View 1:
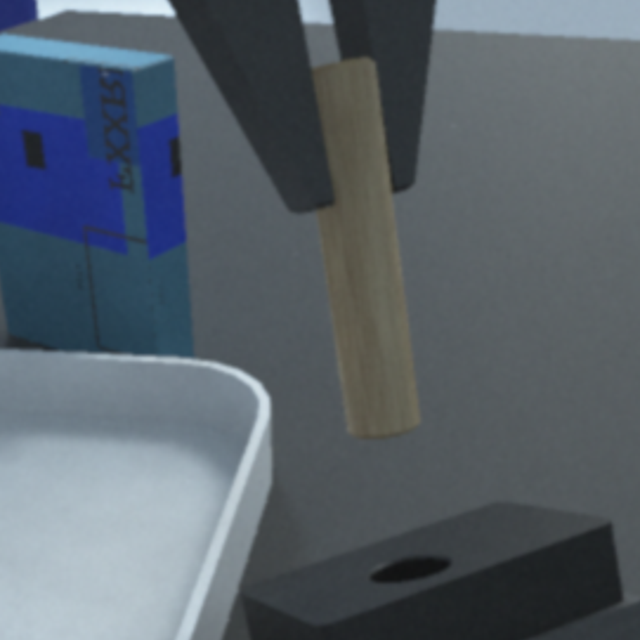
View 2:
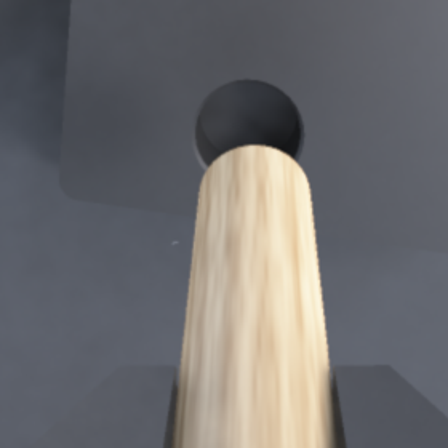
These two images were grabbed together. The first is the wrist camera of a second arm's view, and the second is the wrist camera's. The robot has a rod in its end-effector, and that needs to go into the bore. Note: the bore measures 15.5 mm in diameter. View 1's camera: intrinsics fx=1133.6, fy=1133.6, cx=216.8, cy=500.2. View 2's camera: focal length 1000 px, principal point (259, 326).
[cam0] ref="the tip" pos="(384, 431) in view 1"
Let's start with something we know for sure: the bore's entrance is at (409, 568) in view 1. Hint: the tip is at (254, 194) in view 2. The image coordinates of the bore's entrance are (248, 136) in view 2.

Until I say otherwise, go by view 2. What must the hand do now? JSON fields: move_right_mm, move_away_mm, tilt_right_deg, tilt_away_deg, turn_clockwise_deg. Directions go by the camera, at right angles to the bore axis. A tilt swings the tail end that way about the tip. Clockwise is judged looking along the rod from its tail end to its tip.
{"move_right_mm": -0.9, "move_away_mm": 0.5, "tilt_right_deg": 0, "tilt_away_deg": -5, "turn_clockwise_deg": 0}
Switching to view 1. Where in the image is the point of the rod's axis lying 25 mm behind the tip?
(366, 297)
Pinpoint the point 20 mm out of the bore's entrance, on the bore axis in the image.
(389, 467)
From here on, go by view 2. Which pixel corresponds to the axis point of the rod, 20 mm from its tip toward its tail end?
(254, 274)
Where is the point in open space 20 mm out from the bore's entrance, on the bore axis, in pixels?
(247, 180)
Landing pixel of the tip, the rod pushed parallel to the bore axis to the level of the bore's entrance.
(254, 133)
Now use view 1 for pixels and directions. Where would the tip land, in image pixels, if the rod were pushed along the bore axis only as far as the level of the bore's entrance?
(411, 566)
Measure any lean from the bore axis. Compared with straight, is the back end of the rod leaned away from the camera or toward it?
Toward the camera
